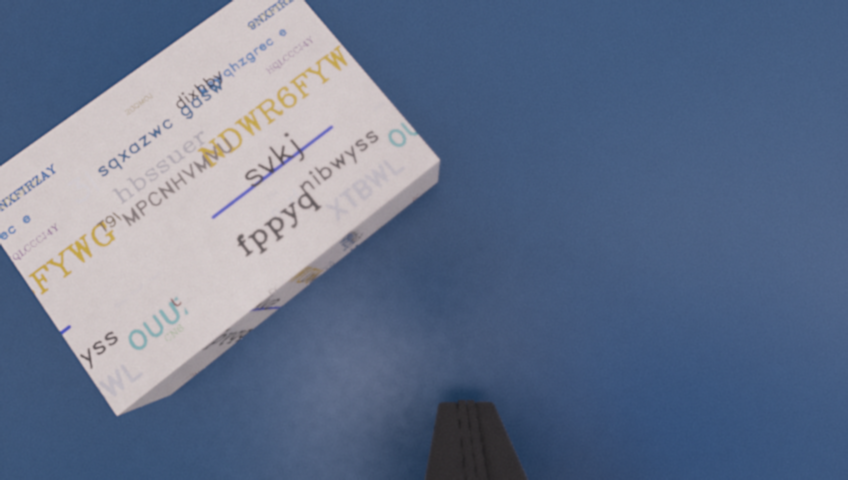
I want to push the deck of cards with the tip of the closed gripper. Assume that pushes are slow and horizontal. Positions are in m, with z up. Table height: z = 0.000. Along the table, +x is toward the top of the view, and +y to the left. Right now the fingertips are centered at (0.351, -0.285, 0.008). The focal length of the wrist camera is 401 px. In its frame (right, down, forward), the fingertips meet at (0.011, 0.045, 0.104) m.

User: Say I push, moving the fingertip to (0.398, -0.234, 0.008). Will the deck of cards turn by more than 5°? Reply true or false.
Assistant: false
